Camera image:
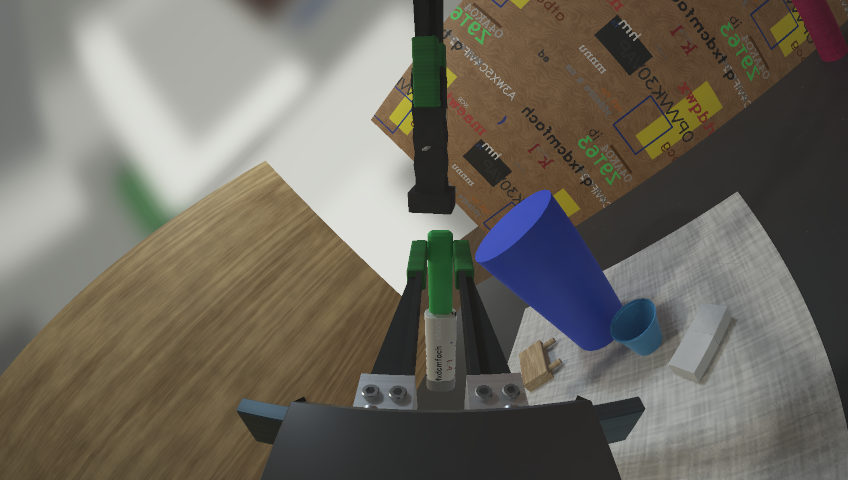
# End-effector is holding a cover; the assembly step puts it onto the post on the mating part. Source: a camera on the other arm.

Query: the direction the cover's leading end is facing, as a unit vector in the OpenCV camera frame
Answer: [0.03, 0.91, 0.41]

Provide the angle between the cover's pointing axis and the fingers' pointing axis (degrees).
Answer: 0.0 deg

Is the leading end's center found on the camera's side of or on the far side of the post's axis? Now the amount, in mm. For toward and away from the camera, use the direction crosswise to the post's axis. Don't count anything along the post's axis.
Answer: camera's side, 0.1 mm

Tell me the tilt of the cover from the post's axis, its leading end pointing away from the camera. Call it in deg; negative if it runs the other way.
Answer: 5.8

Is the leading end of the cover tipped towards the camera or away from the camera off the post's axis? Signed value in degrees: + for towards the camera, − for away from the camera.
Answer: -5.8

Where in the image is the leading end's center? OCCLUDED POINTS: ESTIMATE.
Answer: (432, 208)

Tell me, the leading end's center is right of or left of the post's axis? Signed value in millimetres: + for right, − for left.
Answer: -4.2

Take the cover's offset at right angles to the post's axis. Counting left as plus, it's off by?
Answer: 4.2 mm

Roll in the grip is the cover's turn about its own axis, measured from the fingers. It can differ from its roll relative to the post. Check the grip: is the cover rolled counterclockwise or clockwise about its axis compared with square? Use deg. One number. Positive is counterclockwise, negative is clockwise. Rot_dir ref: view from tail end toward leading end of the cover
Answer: 0.0

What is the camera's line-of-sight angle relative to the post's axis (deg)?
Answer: 72.5 deg

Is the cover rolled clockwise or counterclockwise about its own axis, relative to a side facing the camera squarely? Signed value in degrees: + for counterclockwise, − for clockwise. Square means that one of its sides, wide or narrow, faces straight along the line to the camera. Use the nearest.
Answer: -11.9

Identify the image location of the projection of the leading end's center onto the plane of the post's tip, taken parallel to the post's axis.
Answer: (433, 231)

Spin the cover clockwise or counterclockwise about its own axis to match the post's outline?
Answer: counterclockwise

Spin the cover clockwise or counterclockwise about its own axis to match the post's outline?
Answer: counterclockwise

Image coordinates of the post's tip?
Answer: (440, 231)
